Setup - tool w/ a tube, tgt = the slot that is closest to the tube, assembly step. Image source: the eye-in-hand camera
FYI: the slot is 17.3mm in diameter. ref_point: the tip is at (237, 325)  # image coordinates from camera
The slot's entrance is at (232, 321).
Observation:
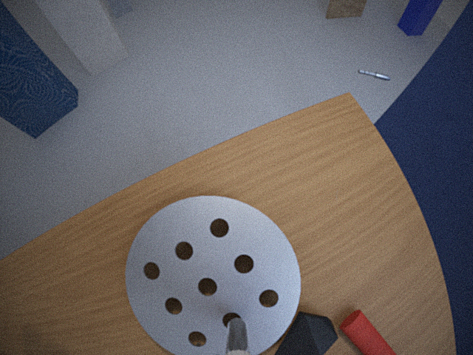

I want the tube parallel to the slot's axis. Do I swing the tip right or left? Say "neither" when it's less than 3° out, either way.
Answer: right
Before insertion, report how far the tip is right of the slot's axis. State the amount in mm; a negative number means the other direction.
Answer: 5
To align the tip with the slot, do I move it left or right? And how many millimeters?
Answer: 5 mm left
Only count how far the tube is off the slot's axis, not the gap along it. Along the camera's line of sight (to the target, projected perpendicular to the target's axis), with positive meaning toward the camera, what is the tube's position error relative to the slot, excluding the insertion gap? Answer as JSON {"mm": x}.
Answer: {"mm": 3}
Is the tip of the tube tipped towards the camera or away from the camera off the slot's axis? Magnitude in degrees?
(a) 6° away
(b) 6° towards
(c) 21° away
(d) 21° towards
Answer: b
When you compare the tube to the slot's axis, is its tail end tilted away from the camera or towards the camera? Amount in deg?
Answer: 6° away
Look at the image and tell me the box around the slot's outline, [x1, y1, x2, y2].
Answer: [222, 312, 241, 329]
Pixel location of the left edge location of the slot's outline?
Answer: (222, 319)
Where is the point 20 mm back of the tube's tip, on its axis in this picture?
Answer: (237, 337)
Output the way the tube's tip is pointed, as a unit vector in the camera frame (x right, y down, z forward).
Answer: [0.00, 0.17, 0.98]
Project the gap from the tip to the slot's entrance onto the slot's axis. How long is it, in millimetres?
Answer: Can't tell exactly at this size: about 0 to 21 mm. A closer look would settle it.
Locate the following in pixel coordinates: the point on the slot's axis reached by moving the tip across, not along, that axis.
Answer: (230, 327)
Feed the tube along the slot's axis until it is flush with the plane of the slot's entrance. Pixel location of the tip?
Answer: (238, 319)
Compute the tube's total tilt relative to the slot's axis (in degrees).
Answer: 8
